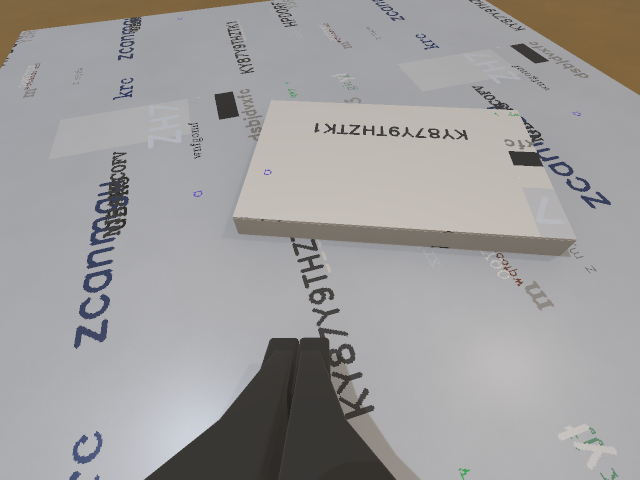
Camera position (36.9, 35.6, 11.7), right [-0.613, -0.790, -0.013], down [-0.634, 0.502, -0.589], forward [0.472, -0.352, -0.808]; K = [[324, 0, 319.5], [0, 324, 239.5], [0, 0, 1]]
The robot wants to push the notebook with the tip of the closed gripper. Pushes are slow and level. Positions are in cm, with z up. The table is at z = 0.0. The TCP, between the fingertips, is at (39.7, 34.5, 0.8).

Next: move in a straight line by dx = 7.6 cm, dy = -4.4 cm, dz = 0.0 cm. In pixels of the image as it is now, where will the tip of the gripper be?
(281, 179)

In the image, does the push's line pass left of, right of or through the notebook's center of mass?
Left of it

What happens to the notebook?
It slides, and turns clockwise by about 20° (seen from above).
